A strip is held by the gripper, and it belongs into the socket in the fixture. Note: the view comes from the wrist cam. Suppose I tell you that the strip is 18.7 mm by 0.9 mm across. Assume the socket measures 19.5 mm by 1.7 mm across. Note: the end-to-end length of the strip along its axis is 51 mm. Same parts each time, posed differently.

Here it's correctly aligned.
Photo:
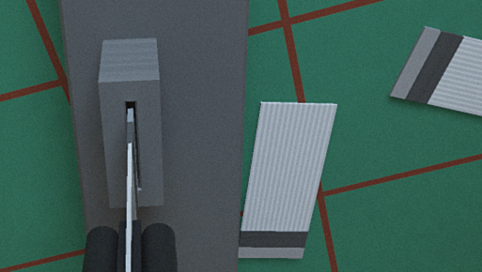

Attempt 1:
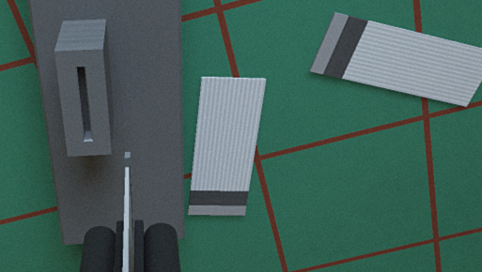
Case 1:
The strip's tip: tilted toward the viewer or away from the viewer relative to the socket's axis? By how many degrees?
Away, 22°
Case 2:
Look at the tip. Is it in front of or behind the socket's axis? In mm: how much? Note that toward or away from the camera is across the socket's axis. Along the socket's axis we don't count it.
Behind, 1 mm
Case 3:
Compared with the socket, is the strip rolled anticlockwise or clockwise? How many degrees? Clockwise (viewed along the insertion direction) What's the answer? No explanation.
0°
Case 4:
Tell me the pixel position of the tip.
(130, 201)
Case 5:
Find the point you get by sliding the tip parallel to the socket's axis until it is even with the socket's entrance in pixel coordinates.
(131, 113)
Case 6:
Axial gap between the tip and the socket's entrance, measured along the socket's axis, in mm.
30 mm

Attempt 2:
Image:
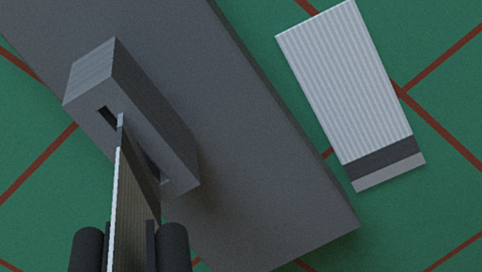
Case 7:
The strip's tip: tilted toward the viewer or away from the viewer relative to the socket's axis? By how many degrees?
0°
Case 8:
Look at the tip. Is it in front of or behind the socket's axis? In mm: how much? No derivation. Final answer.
Behind, 1 mm
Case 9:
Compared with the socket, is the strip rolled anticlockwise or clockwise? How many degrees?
Clockwise, 14°
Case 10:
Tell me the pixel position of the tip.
(139, 154)
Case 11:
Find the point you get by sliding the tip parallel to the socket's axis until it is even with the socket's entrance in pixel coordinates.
(139, 153)
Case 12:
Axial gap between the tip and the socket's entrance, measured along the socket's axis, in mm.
0 mm

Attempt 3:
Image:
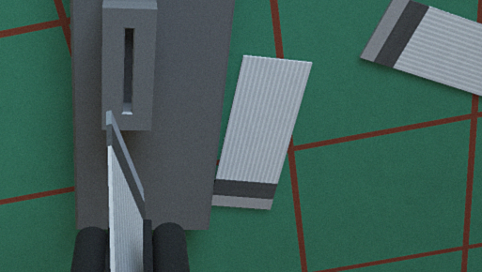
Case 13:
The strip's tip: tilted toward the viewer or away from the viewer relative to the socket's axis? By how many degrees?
0°
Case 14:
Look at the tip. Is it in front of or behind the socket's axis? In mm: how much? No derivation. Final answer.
Behind, 6 mm
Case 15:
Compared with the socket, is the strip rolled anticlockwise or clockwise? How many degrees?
Anticlockwise, 19°
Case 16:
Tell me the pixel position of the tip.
(125, 151)
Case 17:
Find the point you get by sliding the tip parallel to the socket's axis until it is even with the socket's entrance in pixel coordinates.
(126, 99)
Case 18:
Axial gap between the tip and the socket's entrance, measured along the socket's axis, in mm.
18 mm

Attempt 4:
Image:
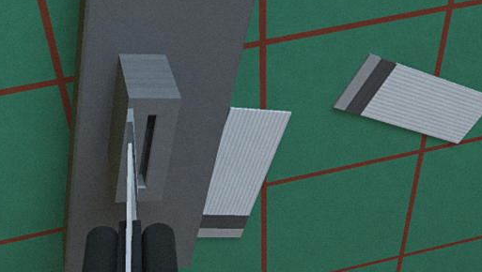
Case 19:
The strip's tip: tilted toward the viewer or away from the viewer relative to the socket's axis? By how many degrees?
Away, 6°
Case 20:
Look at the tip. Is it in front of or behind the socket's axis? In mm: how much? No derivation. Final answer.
In front, 12 mm
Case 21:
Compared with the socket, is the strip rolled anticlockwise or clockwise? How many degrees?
Anticlockwise, 9°
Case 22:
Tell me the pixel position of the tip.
(133, 152)
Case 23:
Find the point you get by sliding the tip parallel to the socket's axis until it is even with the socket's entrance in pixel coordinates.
(124, 112)
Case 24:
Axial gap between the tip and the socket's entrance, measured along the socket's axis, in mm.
12 mm

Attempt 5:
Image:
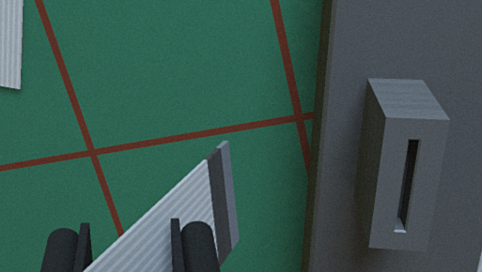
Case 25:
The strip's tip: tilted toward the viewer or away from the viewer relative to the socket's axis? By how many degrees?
Away, 15°
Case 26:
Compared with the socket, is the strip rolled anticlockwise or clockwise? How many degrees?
Anticlockwise, 9°
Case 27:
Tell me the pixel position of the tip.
(231, 190)
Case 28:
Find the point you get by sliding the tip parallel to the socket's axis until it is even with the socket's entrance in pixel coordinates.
(232, 174)
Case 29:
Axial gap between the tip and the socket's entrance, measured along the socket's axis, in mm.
5 mm

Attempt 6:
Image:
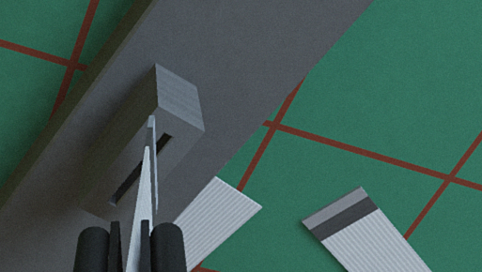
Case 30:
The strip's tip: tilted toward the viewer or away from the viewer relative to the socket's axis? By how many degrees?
Away, 4°
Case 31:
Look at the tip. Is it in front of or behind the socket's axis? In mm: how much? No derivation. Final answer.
In front, 5 mm
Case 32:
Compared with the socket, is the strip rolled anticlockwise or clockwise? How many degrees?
Anticlockwise, 36°
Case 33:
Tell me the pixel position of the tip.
(153, 160)
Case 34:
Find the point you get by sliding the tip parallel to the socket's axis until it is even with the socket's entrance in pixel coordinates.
(153, 148)
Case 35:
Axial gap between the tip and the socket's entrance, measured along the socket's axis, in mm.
4 mm

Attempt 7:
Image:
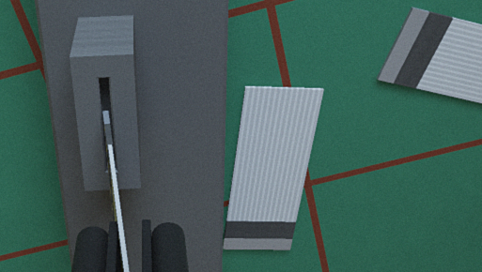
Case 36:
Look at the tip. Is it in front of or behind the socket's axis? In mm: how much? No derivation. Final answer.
Behind, 6 mm
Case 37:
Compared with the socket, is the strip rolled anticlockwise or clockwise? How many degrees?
0°
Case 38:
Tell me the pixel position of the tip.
(109, 154)
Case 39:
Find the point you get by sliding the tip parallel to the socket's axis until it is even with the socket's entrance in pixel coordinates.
(109, 153)
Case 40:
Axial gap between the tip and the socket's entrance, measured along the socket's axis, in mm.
0 mm
